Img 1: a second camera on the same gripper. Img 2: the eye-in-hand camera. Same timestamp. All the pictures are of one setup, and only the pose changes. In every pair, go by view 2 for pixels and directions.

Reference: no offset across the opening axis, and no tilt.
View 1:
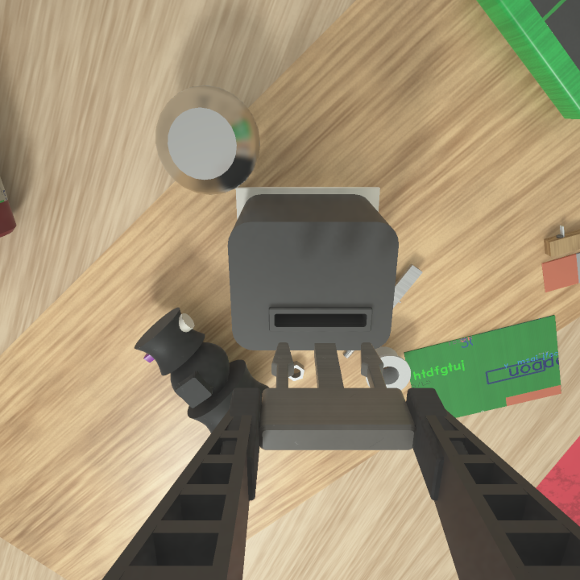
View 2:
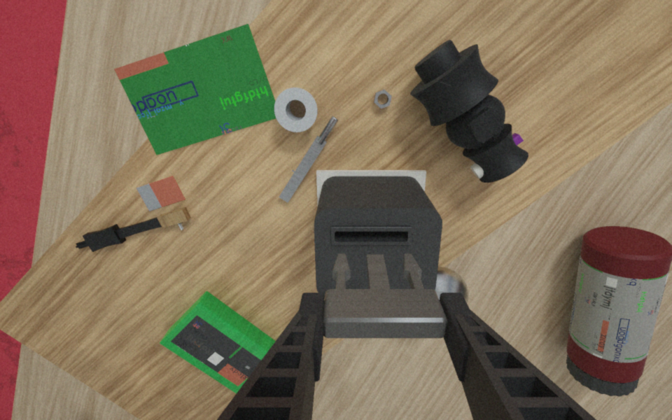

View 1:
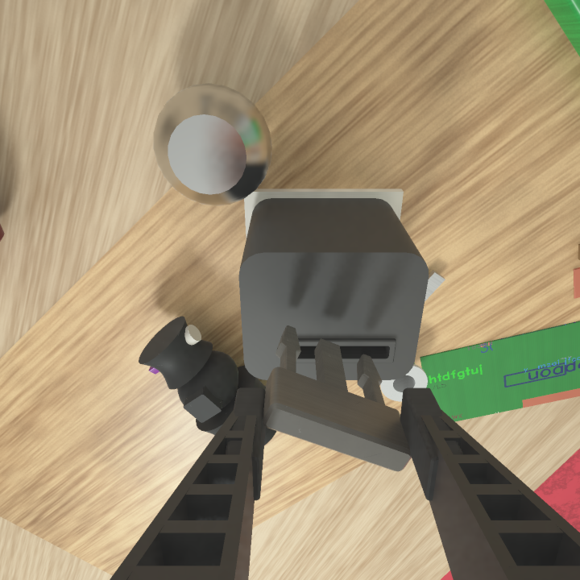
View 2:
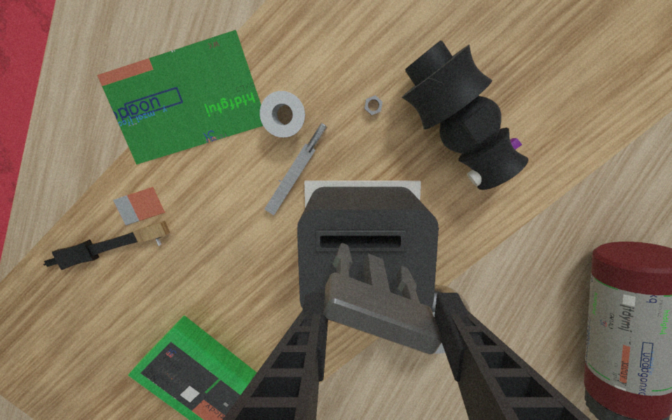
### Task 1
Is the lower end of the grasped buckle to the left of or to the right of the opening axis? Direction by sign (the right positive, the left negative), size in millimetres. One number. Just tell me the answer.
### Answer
4.3
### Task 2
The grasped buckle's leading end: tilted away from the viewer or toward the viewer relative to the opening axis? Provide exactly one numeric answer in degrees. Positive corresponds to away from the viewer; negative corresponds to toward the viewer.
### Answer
-6
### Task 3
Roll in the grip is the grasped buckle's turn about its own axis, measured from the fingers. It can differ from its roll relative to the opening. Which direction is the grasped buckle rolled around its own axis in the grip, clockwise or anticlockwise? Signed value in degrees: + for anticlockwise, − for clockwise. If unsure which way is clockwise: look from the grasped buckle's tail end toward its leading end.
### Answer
-23
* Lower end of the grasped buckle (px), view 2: (372, 260)
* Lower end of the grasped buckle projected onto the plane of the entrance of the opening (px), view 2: (372, 255)
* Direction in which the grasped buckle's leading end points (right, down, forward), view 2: [-0.01, -0.35, 0.94]

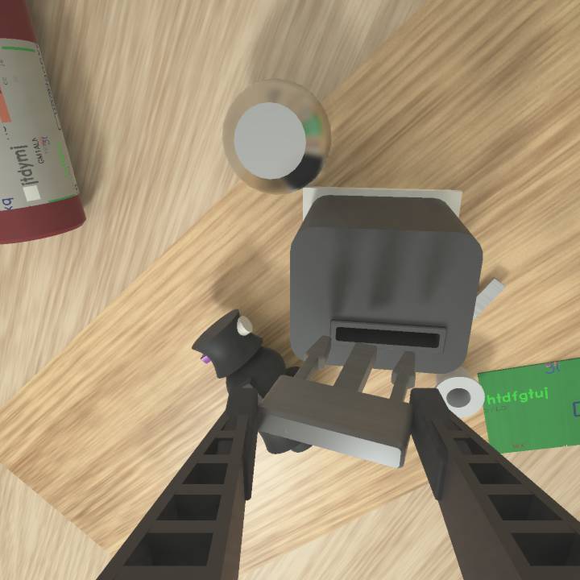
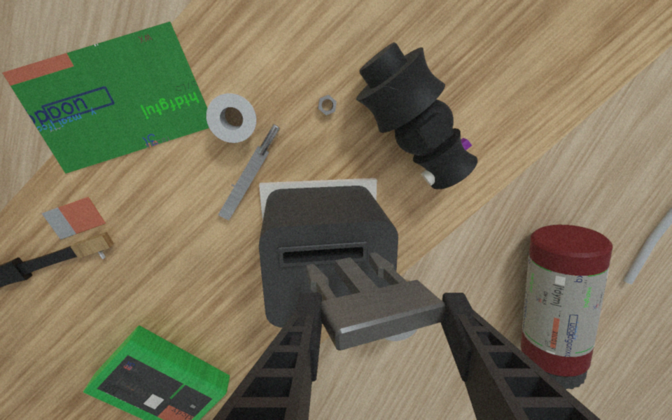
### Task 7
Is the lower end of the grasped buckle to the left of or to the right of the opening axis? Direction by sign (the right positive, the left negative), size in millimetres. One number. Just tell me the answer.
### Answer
7.3
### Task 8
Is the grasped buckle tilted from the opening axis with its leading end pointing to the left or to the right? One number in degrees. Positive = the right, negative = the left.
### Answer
-13
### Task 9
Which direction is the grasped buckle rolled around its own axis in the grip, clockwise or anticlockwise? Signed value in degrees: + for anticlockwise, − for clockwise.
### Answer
0
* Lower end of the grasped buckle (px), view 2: (342, 263)
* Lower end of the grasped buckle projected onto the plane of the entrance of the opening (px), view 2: (339, 253)
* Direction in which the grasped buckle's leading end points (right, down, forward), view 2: [-0.37, -0.32, 0.87]

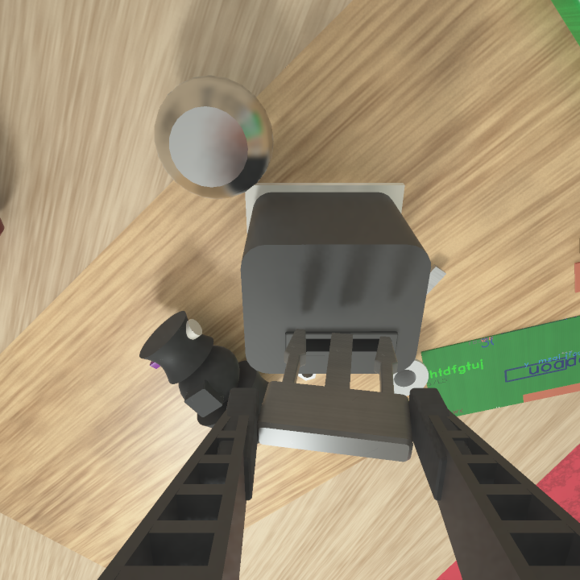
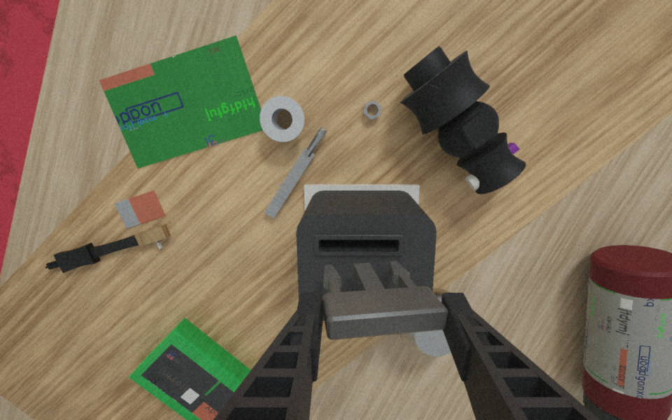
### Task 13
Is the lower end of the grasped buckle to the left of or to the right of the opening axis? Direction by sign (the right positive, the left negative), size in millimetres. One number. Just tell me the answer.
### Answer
0.1
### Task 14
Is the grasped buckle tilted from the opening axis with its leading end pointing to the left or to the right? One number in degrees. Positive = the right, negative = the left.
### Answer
-9
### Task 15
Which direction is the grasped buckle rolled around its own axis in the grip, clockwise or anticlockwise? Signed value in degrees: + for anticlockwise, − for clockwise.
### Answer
0
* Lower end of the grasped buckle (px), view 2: (361, 268)
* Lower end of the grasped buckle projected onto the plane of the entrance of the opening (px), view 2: (360, 262)
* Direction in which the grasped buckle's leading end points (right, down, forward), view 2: [-0.15, -0.24, 0.96]

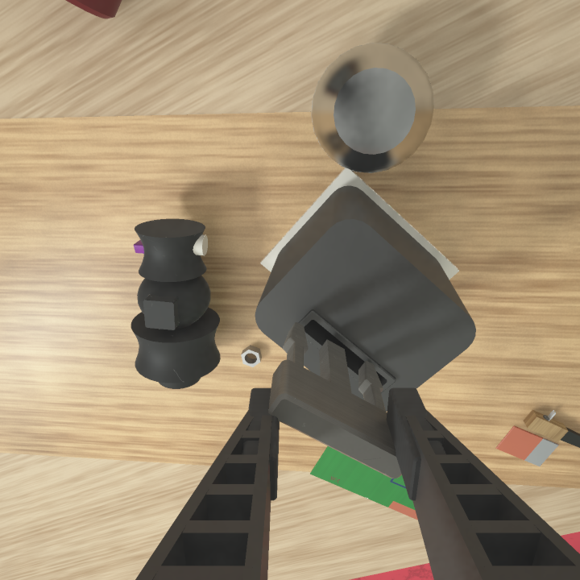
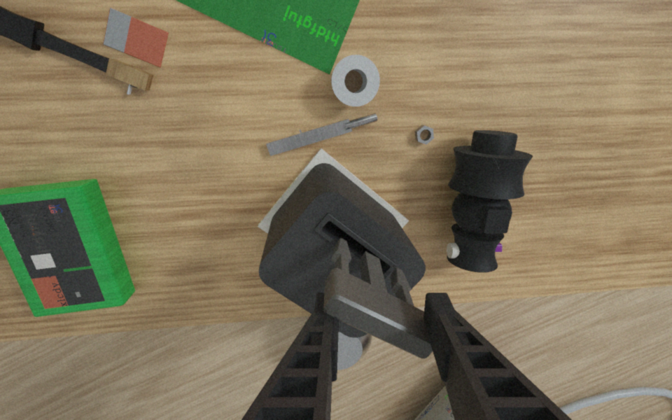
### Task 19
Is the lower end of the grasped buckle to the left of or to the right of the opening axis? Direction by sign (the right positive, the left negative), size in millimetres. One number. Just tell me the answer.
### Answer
3.8
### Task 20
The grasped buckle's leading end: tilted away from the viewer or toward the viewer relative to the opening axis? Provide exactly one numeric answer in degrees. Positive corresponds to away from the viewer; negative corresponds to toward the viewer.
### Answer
0
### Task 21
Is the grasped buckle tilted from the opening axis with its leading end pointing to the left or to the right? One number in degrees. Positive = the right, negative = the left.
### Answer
4
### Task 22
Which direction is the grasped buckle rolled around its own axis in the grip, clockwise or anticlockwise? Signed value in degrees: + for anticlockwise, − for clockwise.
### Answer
-31
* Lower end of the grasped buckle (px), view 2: (369, 259)
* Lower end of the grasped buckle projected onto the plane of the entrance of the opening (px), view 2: (368, 256)
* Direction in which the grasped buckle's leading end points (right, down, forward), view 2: [-0.03, -0.37, 0.93]
